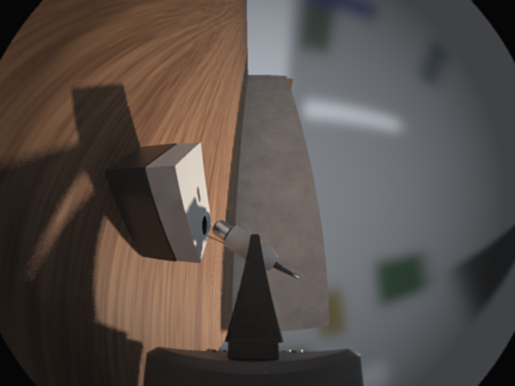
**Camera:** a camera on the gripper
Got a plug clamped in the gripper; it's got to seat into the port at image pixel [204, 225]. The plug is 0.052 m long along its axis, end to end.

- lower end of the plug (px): (215, 225)
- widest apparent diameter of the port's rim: 20 px
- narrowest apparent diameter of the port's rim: 5 px
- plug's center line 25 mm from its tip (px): (242, 243)
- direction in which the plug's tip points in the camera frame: [-0.84, -0.50, 0.21]
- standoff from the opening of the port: 4.0 mm
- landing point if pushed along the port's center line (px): (210, 225)

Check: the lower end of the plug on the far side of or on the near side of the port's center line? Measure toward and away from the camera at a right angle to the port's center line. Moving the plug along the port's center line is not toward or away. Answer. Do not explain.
far side

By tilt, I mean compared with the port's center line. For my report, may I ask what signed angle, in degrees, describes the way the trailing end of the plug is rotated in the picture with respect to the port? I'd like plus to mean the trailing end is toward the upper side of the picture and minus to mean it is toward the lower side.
-31.5°

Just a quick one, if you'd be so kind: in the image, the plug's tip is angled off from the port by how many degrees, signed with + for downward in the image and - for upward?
-31.5°

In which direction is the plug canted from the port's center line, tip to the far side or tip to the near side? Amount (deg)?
9.0° to the far side

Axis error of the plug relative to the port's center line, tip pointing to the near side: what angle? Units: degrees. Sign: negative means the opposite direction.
-9.0
